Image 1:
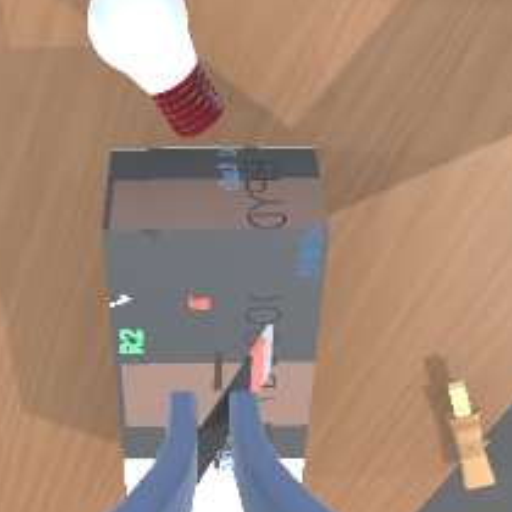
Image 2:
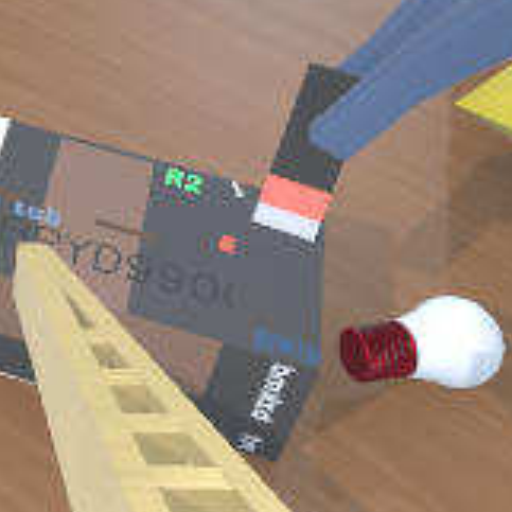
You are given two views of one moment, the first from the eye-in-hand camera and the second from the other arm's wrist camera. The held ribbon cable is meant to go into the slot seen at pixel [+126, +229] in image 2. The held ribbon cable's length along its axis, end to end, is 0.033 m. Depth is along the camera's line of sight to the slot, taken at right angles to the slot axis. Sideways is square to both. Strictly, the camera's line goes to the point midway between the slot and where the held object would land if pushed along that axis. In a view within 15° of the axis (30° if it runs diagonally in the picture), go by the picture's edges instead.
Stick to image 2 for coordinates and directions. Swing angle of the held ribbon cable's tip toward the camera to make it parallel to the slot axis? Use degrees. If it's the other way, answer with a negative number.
-26.0
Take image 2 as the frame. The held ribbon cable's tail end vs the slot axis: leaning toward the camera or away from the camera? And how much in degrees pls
26.0° away
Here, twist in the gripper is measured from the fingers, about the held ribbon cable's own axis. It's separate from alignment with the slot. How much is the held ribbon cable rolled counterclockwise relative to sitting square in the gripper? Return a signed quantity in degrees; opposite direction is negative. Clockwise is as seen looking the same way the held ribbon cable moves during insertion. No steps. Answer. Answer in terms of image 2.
-1.0
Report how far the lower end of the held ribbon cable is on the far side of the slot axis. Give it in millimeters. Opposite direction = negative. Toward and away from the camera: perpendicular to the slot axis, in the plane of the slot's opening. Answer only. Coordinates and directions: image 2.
-5.6
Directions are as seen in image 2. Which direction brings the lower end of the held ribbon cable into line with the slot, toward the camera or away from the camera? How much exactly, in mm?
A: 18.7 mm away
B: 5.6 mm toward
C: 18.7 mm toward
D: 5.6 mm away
D
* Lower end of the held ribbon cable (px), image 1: (269, 349)
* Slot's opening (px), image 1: (217, 372)
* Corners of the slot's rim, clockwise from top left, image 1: (214, 353), (221, 353), (221, 391), (213, 391)
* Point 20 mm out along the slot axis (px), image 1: (220, 437)
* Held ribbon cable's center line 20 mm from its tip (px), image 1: (227, 412)
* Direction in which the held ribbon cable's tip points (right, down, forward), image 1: [0.43, -0.57, 0.70]
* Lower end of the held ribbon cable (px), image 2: (282, 229)
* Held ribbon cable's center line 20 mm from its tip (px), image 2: (317, 136)
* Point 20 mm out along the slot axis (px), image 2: (145, 163)
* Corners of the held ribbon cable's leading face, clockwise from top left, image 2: (252, 218), (312, 239), (313, 241), (252, 220)
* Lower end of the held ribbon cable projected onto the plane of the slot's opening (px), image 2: (254, 300)
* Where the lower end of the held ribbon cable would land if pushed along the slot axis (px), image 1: (262, 279)
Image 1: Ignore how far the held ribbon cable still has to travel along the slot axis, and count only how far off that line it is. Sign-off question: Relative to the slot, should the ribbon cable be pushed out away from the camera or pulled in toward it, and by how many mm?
Out away from the camera, 26.6 mm
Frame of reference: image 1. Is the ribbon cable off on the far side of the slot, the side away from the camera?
No
